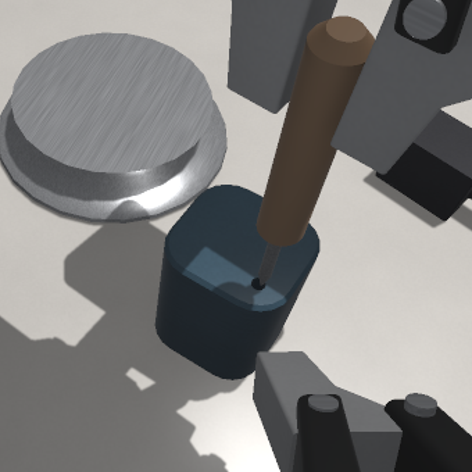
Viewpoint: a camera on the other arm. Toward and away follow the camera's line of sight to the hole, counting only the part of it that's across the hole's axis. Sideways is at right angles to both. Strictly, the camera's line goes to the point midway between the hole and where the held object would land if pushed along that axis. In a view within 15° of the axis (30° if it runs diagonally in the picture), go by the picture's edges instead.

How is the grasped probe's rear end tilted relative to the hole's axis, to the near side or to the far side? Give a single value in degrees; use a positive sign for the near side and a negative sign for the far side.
2
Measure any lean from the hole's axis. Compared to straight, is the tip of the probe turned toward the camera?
No
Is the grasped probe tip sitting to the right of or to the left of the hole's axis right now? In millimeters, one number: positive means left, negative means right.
-0.7
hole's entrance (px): (258, 284)
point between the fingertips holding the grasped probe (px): (319, 110)
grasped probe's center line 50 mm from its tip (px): (320, 105)
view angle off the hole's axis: 36°
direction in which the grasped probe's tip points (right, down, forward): [0.00, 0.47, 0.88]
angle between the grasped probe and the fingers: 3°
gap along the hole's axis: 0.2 mm
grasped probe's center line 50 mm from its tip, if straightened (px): (331, 101)
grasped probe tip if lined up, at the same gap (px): (258, 283)
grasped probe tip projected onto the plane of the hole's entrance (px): (261, 285)
